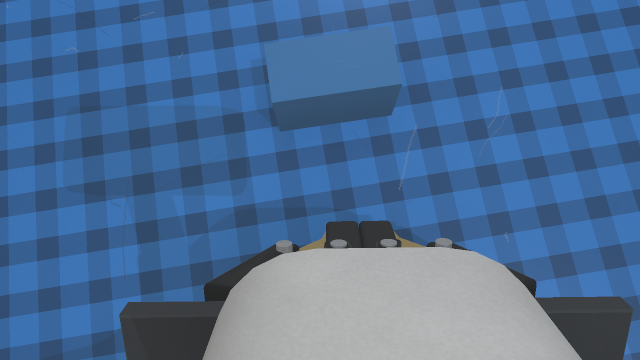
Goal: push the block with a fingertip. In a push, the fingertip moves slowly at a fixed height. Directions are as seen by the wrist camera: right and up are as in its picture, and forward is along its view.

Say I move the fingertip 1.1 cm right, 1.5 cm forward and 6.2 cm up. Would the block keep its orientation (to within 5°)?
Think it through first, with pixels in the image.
The push goes from [358, 242] to [387, 62].
In the image, it goes mostly up.
The center of mass is at [331, 82].
The push's line passes right of the center of mass.
Pushing up, right of the center of mass, turns it counterclockwise.
Answer: No
